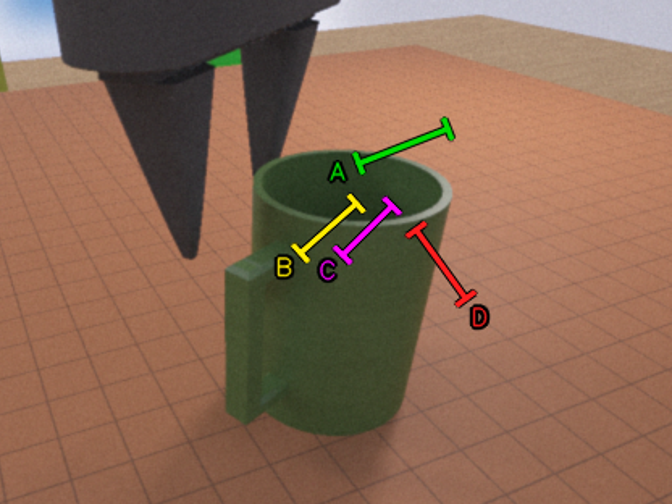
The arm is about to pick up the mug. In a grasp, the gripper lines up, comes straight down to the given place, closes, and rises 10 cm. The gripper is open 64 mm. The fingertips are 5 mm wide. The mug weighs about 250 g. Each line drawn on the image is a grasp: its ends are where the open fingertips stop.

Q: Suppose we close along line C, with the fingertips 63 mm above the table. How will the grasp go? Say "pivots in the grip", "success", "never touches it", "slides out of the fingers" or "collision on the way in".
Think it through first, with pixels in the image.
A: Open fingertips: (342, 255) and (391, 205)
Way in: clear.
The fingers overlap it by 41 mm from their tips.
Width at the pads: 5 mm
Once gripped, the pads press on it about 5° from head-on.
Weight: about 250 g
Center of mass: (326, 311), 43 mm horizontally from the middle of where it's gripped
The pads can hold that.
Answer: success
